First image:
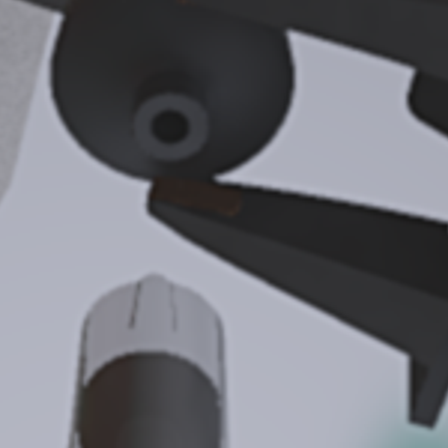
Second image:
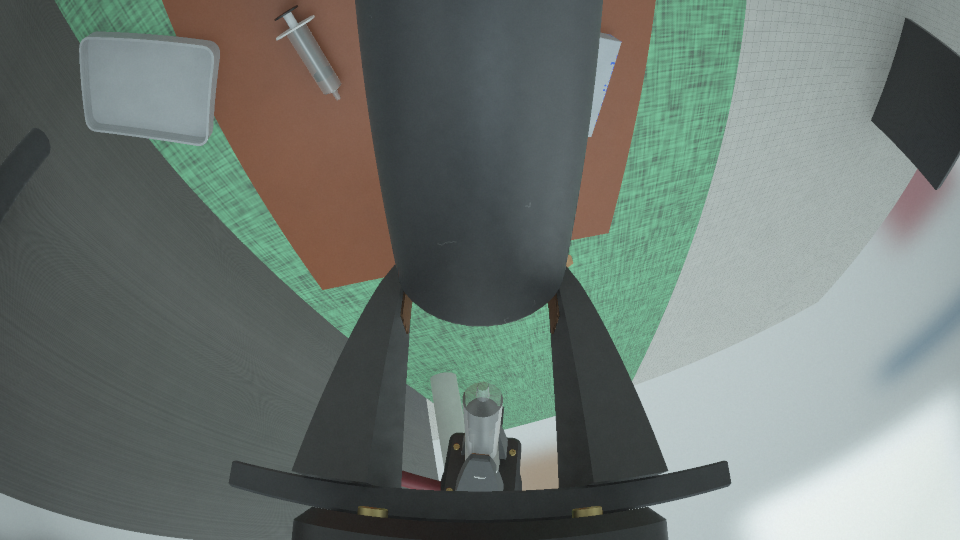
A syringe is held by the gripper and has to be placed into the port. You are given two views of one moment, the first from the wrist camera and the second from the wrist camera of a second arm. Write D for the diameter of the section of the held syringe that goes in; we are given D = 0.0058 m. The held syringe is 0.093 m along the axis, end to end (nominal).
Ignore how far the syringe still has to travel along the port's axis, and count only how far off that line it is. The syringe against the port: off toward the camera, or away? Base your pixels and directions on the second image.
away

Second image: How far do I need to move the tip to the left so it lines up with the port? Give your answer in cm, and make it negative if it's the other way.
0.1

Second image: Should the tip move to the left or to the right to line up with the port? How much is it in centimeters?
0.1 cm left
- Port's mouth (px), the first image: [170, 127]
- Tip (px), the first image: [154, 287]
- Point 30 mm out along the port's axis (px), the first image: [166, 214]
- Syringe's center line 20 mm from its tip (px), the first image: [151, 380]
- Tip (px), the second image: [483, 385]
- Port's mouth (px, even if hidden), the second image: [481, 310]
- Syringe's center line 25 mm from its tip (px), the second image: [482, 412]
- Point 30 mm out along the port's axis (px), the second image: [481, 363]
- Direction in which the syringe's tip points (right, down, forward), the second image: [0.00, -0.74, -0.67]
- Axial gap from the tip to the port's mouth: 4.9 cm
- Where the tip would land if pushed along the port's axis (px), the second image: [482, 307]
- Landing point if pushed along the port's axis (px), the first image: [163, 129]
